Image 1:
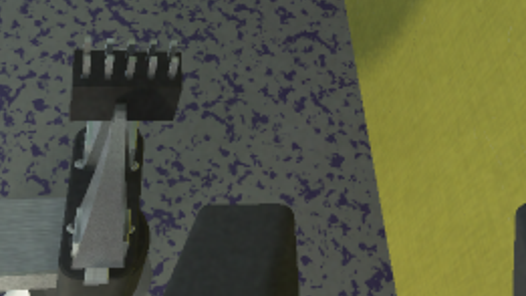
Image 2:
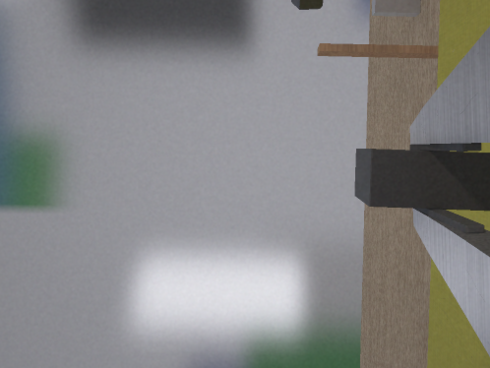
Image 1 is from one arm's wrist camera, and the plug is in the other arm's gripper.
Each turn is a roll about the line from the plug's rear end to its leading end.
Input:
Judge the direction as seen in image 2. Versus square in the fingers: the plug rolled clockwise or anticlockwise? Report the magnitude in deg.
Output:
Clockwise, 4°
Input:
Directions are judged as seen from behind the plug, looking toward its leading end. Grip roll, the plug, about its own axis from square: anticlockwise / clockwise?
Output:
Clockwise
